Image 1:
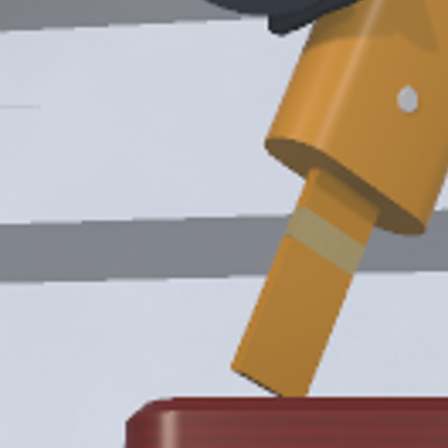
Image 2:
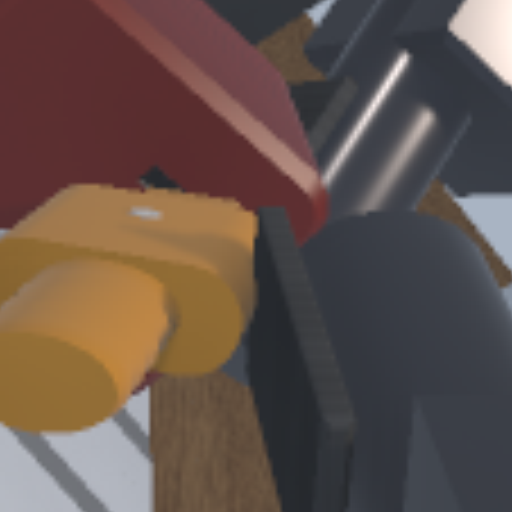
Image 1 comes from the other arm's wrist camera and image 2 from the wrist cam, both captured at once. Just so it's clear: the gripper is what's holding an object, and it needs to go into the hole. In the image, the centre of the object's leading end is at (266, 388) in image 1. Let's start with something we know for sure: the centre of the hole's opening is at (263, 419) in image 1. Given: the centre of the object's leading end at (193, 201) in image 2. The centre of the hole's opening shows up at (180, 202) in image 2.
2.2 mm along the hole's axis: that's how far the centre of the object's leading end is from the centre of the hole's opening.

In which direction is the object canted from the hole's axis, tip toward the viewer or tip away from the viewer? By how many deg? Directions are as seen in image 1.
away, 1 degree
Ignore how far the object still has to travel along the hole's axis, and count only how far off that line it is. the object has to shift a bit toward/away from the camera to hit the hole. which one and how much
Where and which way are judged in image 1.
away, 1.4 mm
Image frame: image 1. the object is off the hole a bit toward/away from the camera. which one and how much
toward, 1.4 mm
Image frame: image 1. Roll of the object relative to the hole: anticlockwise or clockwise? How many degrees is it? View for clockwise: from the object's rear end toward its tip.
anticlockwise, 38 degrees
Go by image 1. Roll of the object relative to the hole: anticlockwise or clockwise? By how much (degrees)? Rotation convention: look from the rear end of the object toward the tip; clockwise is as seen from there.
anticlockwise, 38 degrees
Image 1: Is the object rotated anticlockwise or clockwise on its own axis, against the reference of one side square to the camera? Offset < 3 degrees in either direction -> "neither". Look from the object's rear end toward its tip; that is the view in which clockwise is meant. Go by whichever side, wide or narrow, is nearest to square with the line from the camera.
anticlockwise
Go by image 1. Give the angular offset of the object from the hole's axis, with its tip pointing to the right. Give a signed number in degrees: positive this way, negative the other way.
-22
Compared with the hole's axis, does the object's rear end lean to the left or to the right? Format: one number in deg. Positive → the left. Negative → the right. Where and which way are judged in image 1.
-22
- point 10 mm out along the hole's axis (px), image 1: (262, 299)
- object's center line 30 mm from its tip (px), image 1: (396, 62)
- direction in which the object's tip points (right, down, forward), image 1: [-0.37, 0.90, -0.21]
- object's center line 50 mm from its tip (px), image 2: (67, 345)
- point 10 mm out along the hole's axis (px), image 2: (193, 260)
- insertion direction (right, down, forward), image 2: [0.00, -0.35, 0.94]
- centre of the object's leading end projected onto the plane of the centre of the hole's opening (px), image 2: (190, 189)
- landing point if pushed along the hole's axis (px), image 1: (266, 415)
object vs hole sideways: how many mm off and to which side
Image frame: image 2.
1.1 mm, right
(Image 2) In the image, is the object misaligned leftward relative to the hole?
No
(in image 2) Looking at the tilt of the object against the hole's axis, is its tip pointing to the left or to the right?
right
